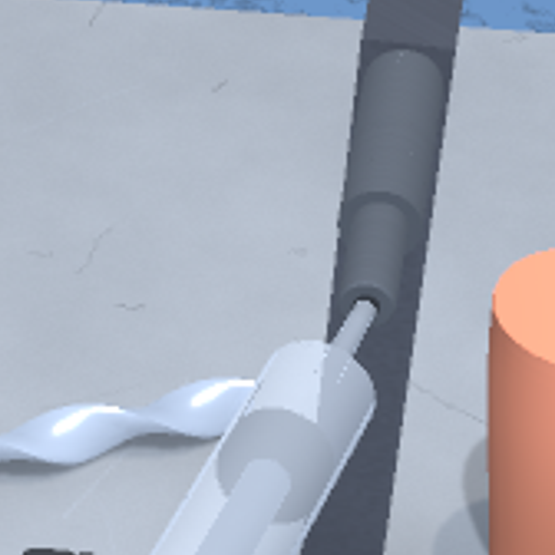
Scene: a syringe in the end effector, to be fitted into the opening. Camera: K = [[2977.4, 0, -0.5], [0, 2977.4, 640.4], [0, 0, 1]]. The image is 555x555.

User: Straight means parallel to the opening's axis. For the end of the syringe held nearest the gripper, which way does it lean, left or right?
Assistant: left
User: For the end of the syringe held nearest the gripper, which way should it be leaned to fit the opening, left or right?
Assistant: right
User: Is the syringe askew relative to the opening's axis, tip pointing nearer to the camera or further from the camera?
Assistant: further
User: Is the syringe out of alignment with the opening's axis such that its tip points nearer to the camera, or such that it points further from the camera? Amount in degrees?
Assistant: further, 3°
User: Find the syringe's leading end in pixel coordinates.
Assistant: [365, 308]
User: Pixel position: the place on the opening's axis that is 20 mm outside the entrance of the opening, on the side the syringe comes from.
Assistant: [351, 396]
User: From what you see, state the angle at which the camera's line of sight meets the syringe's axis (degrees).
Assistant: 36°
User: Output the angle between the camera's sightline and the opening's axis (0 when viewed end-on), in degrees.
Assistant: 37°
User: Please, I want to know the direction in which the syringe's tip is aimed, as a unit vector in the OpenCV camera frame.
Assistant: [0.38, -0.59, 0.71]
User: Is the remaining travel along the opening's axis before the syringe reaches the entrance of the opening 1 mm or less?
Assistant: yes
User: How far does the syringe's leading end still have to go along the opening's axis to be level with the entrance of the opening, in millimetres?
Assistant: 0 mm
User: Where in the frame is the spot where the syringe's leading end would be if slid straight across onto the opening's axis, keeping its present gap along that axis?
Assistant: [365, 309]
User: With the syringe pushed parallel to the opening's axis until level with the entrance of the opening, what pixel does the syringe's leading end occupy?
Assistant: [366, 306]
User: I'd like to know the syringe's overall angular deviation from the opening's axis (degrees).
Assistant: 12°
